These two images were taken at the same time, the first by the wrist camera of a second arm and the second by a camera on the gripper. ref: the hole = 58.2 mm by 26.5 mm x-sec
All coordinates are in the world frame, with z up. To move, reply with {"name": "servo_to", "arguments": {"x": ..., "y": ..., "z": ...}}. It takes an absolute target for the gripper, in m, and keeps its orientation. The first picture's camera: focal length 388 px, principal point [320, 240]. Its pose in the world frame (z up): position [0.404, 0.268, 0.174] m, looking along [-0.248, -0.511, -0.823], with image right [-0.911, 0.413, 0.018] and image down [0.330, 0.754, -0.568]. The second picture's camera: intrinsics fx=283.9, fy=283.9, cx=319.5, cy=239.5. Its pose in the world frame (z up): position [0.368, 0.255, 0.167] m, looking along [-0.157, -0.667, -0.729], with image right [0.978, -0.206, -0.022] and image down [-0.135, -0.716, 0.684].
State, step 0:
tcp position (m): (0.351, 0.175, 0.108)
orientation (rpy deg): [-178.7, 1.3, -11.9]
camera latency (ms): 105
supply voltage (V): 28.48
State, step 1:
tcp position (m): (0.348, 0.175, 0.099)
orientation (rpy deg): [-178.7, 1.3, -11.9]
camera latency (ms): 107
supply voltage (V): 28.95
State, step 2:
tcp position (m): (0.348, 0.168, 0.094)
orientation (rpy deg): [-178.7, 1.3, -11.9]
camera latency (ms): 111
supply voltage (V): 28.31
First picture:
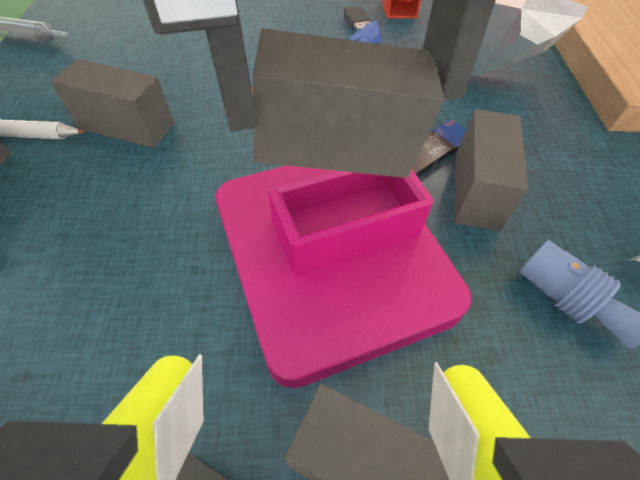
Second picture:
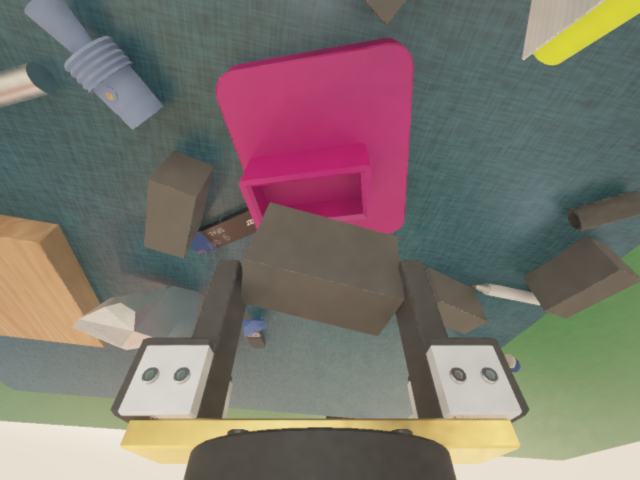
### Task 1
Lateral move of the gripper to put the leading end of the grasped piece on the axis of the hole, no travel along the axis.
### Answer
{"name": "servo_to", "arguments": {"x": 0.338, "y": 0.169, "z": 0.094}}
